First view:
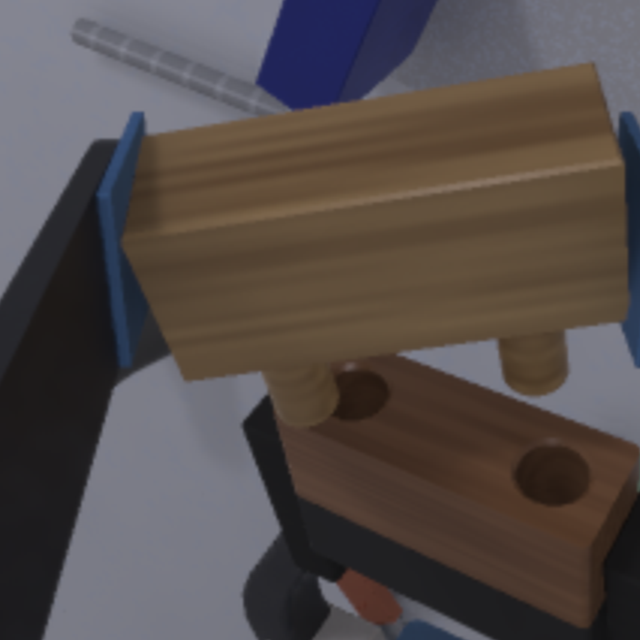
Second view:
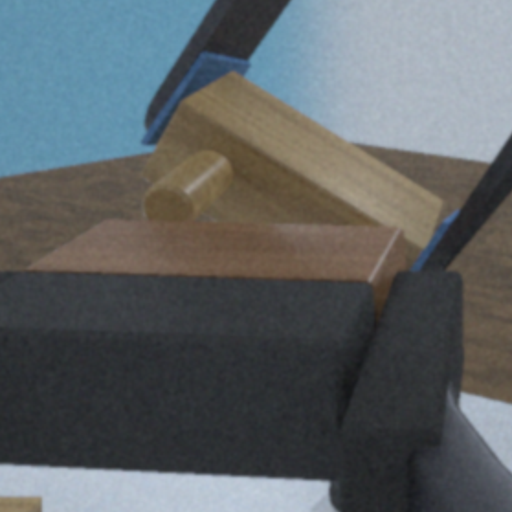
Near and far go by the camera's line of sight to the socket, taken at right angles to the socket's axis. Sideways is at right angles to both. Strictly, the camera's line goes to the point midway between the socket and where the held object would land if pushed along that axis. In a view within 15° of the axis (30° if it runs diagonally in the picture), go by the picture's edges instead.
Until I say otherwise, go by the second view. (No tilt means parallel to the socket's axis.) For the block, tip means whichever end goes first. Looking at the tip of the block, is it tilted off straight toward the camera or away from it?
Away
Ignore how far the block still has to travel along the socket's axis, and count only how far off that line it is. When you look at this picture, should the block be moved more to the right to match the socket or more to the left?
right
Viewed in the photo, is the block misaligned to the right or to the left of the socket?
Left
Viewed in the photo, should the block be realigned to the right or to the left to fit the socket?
Right
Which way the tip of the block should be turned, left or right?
It should be turned to the left.
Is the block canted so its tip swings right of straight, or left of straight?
Right
